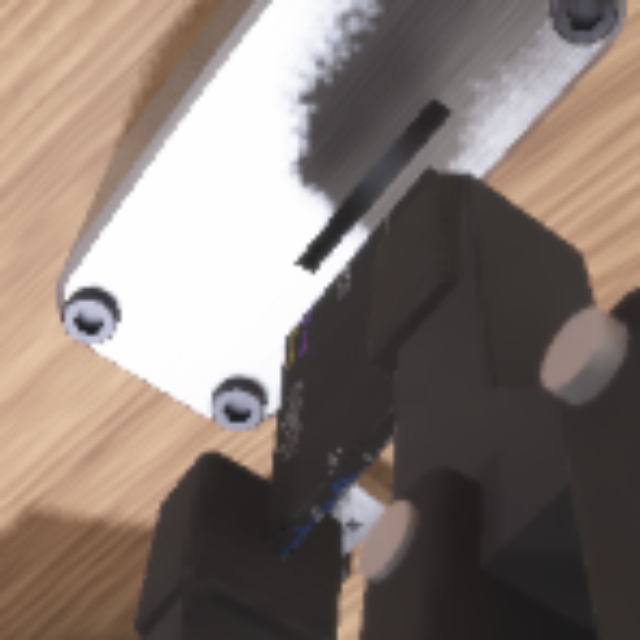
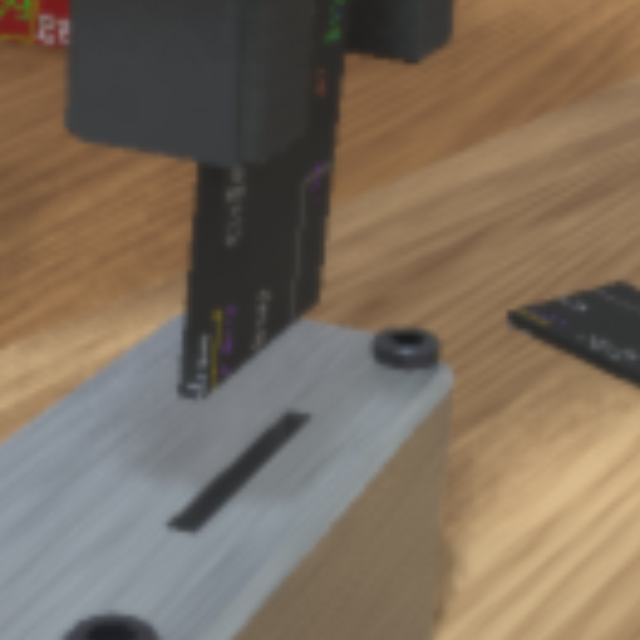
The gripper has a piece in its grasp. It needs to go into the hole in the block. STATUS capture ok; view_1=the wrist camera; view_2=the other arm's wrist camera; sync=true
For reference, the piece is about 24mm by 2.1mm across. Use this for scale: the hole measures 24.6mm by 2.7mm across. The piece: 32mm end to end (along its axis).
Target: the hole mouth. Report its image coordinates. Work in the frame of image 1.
[370, 189]
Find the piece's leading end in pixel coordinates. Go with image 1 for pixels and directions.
[362, 258]
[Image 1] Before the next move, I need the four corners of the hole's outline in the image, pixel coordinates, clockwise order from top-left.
[433, 97], [453, 112], [312, 276], [292, 263]
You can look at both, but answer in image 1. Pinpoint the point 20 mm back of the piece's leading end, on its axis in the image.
[358, 376]
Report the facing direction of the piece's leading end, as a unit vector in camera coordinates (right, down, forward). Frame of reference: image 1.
[-0.11, -0.64, 0.76]
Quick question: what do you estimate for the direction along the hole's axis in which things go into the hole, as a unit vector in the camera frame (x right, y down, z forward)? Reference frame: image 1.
[-0.07, -0.64, 0.77]
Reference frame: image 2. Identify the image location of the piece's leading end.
[253, 347]
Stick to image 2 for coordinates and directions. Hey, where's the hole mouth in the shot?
[244, 467]
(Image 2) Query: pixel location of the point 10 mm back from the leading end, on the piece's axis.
[264, 233]
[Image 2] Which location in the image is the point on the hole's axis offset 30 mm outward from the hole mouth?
[264, 129]
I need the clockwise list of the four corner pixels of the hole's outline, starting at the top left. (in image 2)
[163, 527], [287, 410], [314, 415], [194, 534]
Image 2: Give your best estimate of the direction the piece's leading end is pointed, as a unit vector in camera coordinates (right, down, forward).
[-0.12, 0.96, 0.23]
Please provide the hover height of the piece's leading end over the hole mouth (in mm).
11.6
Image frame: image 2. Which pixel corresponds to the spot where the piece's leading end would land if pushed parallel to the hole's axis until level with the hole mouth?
[245, 476]
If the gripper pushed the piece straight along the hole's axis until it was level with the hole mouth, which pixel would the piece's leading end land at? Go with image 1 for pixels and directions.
[368, 202]
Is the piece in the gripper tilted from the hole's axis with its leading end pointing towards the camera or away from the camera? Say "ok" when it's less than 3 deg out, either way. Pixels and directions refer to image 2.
ok
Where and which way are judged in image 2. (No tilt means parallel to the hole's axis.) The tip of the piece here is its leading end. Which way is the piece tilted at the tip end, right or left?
Left
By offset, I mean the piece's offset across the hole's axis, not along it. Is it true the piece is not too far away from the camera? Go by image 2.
Yes
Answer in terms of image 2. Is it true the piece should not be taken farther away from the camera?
No
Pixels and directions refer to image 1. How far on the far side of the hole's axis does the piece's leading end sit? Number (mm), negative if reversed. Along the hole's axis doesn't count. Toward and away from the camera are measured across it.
+1.6
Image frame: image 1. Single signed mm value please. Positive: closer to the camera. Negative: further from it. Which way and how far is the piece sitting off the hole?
-1.6
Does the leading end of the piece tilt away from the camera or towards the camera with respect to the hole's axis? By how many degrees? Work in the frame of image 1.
0 deg
